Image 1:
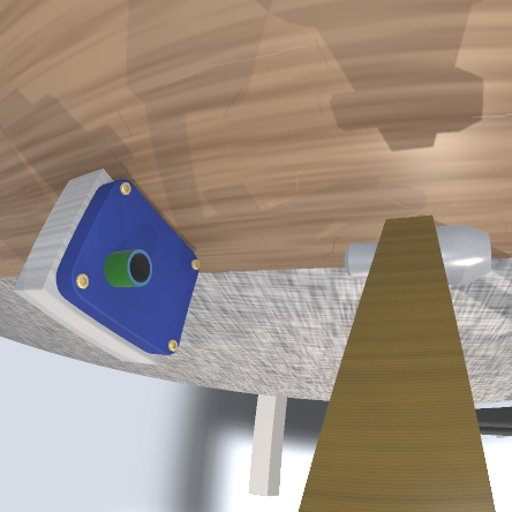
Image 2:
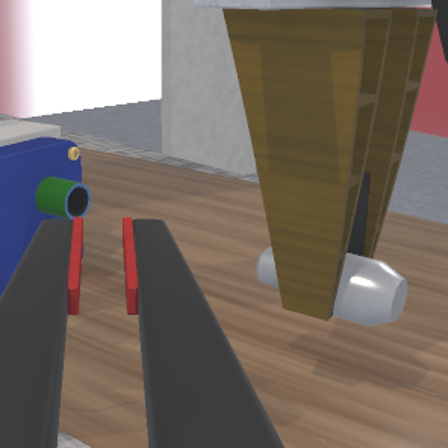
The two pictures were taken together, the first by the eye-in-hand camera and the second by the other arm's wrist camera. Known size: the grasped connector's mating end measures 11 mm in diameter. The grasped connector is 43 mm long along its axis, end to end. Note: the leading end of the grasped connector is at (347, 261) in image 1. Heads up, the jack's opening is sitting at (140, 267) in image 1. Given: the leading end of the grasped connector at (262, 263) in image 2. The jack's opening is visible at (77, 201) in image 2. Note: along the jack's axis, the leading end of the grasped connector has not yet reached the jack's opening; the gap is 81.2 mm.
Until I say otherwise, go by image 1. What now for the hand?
Shift the grasped connector 3 mm up in the image and 8 mm towards the camera. Then slide it straight in.
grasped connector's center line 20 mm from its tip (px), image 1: (412, 257)
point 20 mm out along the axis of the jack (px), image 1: (177, 264)
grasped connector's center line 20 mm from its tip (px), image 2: (323, 279)
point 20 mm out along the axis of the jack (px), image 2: (120, 211)
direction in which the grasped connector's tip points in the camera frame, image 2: [-0.73, -0.20, 0.65]
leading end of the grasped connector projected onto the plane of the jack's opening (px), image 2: (61, 212)
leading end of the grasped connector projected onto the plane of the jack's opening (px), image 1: (154, 275)
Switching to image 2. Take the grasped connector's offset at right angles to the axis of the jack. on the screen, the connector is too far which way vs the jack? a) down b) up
a
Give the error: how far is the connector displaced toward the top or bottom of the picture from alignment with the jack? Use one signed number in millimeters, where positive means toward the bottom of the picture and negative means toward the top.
+5 mm
